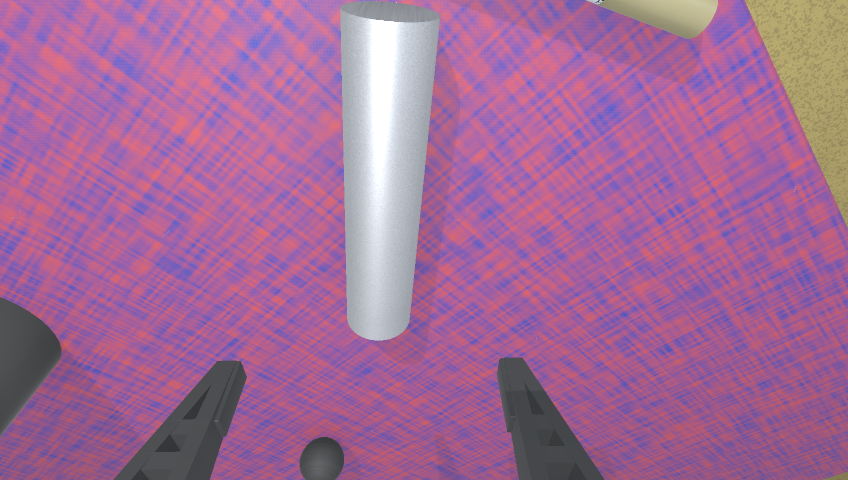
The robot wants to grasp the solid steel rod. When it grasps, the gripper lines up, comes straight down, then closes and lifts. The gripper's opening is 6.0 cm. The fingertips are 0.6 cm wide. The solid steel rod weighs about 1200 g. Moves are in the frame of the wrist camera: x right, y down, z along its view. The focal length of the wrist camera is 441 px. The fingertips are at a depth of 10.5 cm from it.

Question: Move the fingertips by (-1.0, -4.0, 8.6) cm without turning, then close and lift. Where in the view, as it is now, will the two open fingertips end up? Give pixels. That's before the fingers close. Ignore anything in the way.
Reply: (301, 217) and (440, 217)

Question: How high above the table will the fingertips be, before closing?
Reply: 3.2 cm

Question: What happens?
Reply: It slips out of the fingers as they lift.

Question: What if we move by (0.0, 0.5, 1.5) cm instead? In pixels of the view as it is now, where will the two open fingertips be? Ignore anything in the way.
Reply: (267, 371) and (488, 369)
